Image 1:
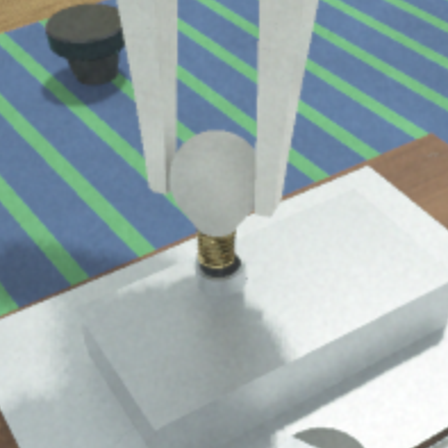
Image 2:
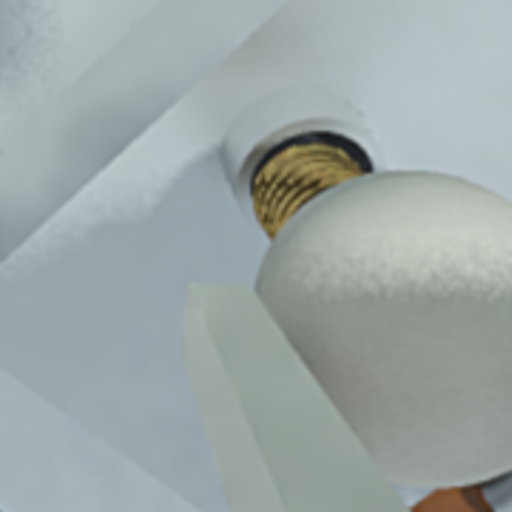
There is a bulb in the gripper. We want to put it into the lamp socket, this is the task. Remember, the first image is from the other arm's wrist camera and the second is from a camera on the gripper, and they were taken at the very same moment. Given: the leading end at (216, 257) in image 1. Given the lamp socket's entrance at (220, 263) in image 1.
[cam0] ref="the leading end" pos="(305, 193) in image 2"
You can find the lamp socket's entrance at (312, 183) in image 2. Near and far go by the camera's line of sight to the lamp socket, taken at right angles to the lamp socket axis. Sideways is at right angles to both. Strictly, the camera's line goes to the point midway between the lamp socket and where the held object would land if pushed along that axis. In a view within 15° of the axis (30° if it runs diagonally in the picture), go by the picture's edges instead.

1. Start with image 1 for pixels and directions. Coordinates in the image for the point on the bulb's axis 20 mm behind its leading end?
(216, 202)
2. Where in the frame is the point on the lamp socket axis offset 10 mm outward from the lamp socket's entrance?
(217, 238)
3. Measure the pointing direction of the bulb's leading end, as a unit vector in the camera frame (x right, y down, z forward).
[-0.07, 0.76, 0.64]
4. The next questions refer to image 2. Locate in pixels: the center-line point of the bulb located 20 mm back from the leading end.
(379, 283)
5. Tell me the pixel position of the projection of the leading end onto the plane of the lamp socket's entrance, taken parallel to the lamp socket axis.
(300, 183)
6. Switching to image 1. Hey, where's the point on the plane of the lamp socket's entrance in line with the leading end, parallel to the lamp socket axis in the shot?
(216, 262)
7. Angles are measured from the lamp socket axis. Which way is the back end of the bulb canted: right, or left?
It's canted right.
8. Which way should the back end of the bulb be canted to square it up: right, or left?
It should be canted left.
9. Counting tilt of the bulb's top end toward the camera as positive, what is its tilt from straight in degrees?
-6°
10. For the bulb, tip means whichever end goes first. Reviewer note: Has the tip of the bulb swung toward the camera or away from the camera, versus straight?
The tip has swung 6° toward the camera.
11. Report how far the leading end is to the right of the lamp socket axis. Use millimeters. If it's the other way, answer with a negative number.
-1.1
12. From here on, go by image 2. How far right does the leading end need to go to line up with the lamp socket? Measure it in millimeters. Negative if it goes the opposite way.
1.0
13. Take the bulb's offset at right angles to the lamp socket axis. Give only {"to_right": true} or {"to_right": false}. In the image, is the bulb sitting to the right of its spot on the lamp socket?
{"to_right": false}
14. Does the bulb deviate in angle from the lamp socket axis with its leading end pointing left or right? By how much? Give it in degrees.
6 degrees left
